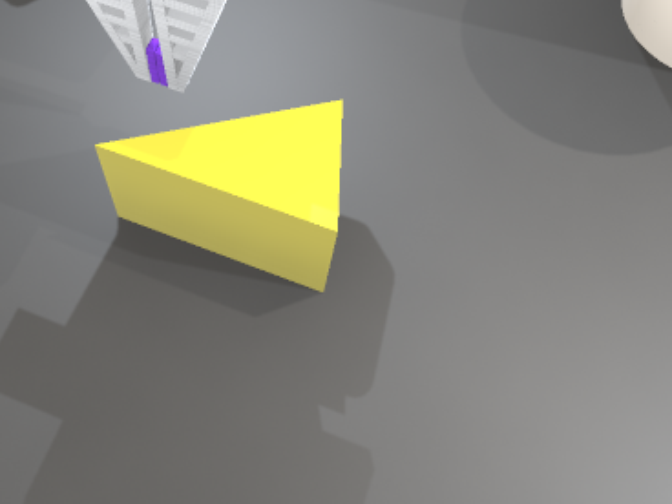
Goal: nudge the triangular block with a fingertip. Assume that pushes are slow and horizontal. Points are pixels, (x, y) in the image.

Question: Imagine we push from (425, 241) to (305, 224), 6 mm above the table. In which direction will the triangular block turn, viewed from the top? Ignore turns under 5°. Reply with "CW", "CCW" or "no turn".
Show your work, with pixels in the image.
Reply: In the image, it goes mostly left.
The center of mass is at (256, 194). Projected to the push's height, it's at (256, 218).
The push's line passes through the center of mass.
Pushing left, through the center of mass, slides it with almost no turn.
Answer: no turn
